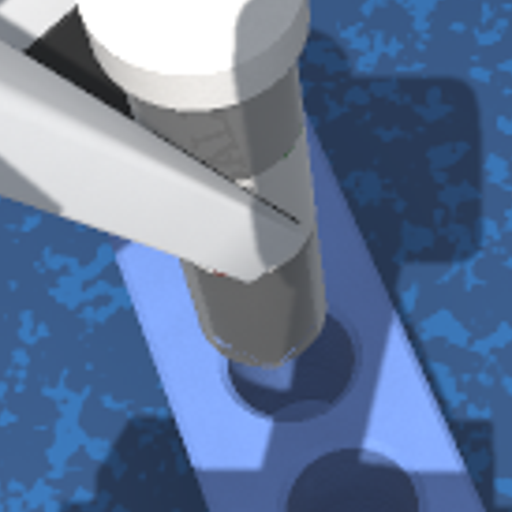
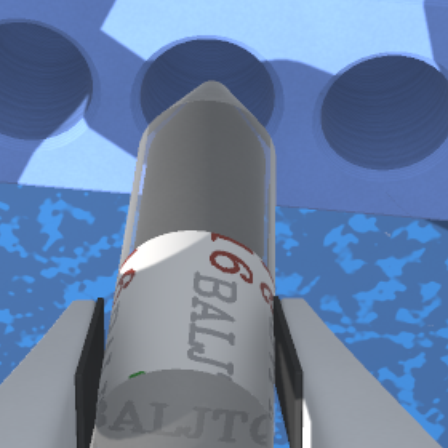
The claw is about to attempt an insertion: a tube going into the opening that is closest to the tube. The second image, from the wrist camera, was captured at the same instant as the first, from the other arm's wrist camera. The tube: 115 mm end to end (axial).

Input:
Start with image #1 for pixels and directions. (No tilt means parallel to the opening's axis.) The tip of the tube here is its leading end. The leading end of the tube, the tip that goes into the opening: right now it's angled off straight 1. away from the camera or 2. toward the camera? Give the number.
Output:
1
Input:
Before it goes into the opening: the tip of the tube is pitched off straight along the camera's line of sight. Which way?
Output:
Away from the lens
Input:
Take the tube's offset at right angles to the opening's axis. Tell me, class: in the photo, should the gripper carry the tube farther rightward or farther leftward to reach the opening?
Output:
It should carry it farther rightward.
